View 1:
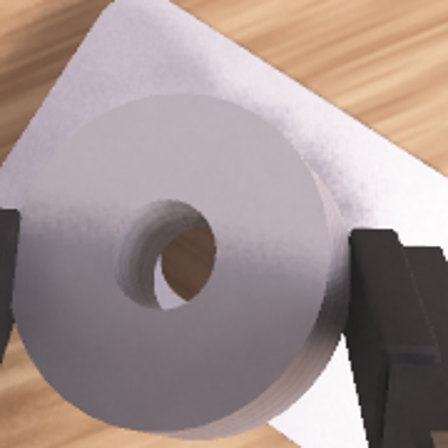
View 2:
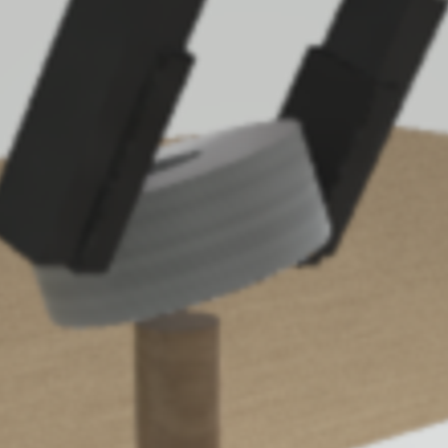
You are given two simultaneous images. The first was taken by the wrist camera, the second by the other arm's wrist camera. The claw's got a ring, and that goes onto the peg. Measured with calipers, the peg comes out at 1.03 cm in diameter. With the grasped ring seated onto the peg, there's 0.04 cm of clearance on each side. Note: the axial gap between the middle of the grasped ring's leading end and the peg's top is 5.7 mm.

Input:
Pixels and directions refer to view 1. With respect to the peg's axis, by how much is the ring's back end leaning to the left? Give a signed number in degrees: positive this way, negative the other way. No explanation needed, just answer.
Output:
+9
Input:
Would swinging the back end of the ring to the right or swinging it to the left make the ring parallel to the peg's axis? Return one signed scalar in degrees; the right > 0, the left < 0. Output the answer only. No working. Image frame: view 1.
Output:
+9
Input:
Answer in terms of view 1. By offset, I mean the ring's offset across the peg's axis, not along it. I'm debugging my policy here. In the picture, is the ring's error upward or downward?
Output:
Downward
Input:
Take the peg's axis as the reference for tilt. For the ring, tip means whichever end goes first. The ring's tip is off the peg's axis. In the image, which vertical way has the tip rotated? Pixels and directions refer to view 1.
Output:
Down
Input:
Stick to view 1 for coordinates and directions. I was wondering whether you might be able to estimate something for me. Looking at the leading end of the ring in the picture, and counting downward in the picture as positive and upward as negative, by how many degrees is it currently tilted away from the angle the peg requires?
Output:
+14°
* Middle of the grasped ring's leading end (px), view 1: [201, 277]
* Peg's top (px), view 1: [204, 259]
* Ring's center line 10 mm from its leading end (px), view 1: [173, 259]
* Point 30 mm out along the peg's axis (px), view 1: [159, 279]
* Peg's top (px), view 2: [177, 320]
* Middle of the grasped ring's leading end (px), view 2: [190, 274]
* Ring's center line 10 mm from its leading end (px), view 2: [163, 192]
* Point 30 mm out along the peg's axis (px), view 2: [175, 63]
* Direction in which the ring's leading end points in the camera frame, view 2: [0.29, 0.93, 0.23]
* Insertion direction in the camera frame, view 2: [0.00, 0.97, 0.23]
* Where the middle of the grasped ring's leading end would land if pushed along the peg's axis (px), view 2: [190, 321]
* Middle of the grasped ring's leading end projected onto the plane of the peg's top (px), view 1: [208, 273]
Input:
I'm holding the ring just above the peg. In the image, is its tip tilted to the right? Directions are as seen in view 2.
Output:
Yes
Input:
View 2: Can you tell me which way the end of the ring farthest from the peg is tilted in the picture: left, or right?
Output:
Left
